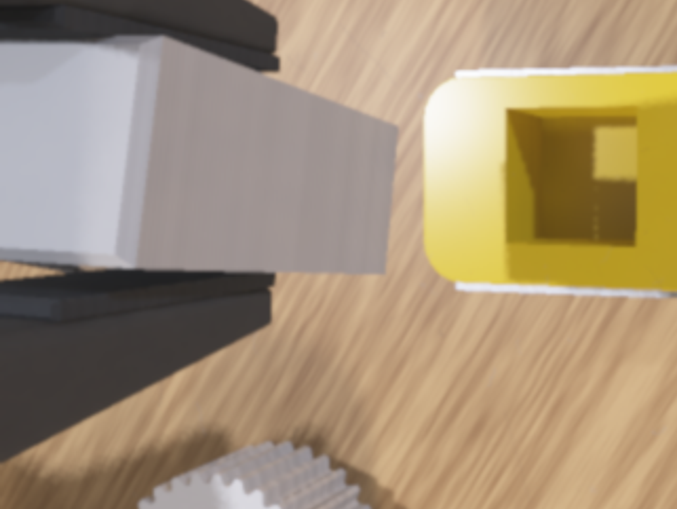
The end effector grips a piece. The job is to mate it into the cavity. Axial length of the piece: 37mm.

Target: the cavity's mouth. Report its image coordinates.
[569, 176]
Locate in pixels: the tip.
[329, 198]
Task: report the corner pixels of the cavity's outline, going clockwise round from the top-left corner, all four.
[505, 107], [637, 105], [636, 247], [504, 243]
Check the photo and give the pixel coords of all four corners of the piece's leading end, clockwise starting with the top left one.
[278, 132], [395, 135], [383, 266], [265, 259]
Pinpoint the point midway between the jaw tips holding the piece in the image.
[222, 169]
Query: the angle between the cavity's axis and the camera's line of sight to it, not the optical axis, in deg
19
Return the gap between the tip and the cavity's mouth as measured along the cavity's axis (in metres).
0.0292
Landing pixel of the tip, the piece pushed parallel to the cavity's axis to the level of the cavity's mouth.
[445, 196]
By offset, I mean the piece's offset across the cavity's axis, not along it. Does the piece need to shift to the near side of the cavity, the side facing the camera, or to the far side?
near
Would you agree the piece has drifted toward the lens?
No
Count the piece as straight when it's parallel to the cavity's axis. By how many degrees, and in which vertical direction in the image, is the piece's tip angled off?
7° down
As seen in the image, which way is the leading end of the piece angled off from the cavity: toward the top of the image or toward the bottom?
bottom
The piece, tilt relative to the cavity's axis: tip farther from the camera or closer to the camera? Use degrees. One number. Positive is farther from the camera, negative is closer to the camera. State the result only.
1
